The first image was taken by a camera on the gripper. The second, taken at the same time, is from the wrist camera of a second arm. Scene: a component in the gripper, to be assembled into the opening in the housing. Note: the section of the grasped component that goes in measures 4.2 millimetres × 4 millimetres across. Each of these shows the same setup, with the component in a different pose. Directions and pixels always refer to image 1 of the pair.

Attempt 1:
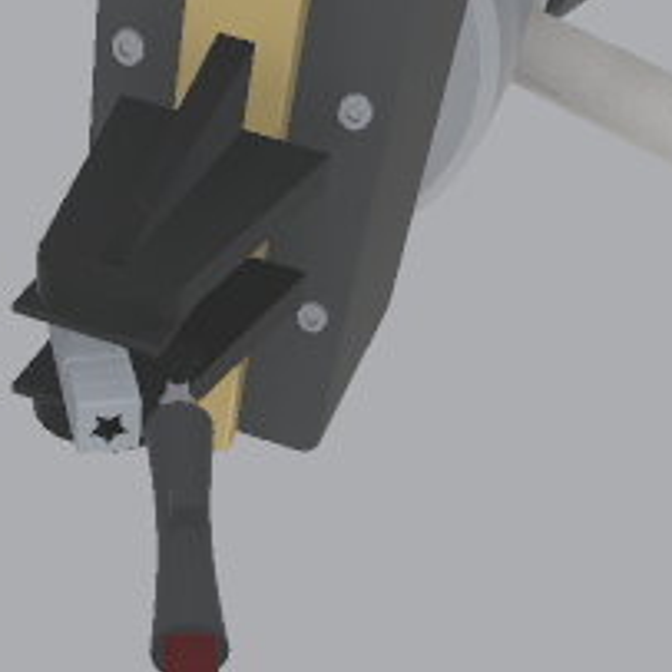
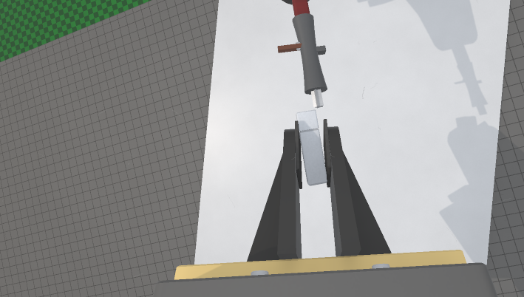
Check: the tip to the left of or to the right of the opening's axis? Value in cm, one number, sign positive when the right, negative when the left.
1.0

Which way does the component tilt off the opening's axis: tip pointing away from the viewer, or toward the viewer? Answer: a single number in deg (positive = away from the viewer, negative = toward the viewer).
3

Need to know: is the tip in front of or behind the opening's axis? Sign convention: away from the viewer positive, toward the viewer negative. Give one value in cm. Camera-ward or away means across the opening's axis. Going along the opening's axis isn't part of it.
-0.3

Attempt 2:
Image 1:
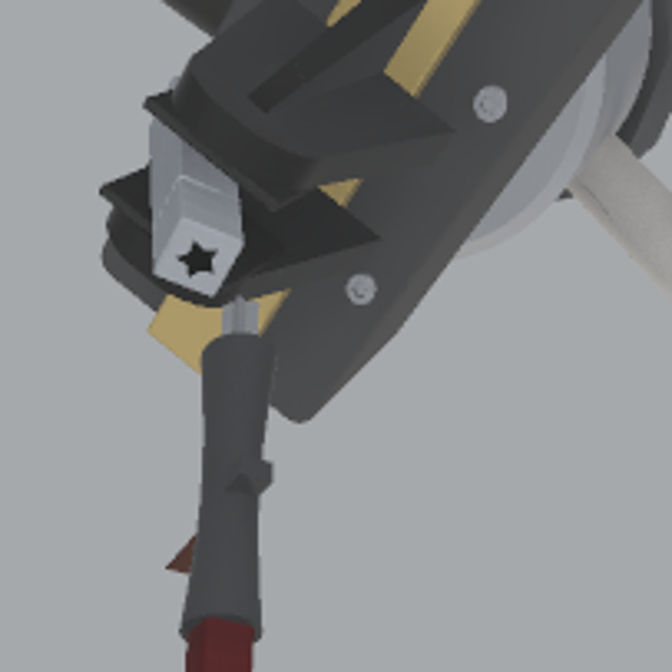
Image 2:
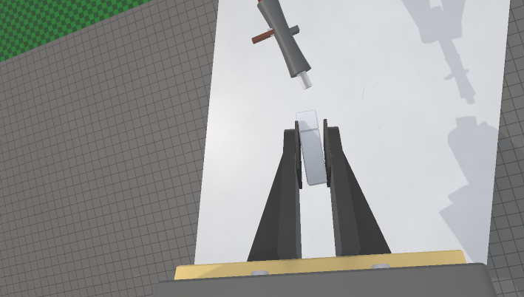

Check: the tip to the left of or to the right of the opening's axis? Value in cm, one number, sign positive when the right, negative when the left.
0.5

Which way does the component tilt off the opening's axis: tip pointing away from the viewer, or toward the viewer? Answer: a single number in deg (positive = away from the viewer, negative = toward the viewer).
-14

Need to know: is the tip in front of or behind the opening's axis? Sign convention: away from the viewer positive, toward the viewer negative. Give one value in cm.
0.0

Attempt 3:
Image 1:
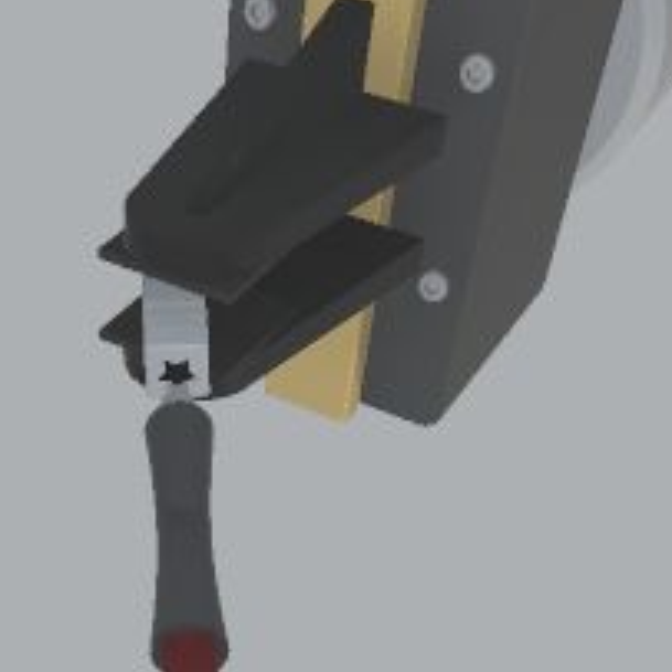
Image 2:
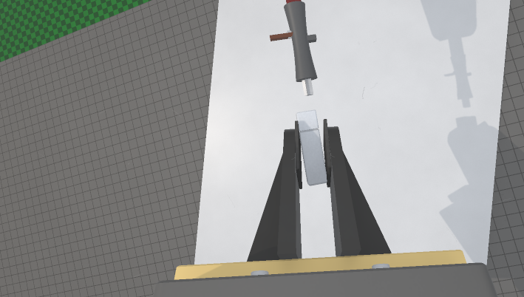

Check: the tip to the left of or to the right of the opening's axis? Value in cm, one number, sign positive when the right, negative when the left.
0.0

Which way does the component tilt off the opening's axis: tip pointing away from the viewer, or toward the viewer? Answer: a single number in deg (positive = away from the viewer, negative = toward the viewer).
0

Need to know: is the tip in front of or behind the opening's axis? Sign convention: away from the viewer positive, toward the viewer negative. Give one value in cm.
-0.3

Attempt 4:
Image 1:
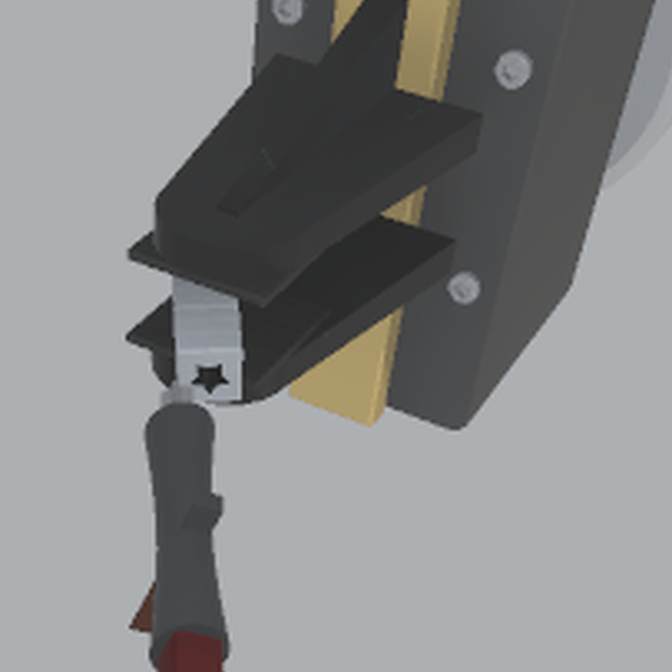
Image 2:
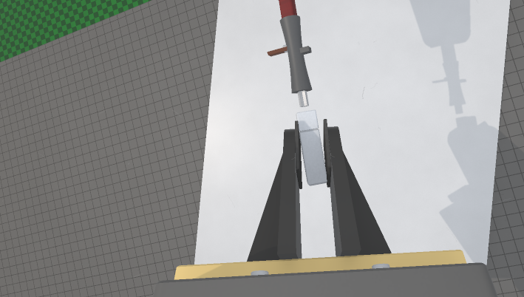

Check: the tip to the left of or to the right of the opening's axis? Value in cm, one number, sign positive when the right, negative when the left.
-0.4

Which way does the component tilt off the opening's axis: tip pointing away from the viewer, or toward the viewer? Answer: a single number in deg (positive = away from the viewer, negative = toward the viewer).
0

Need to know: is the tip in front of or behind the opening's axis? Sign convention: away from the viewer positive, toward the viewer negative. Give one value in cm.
0.0
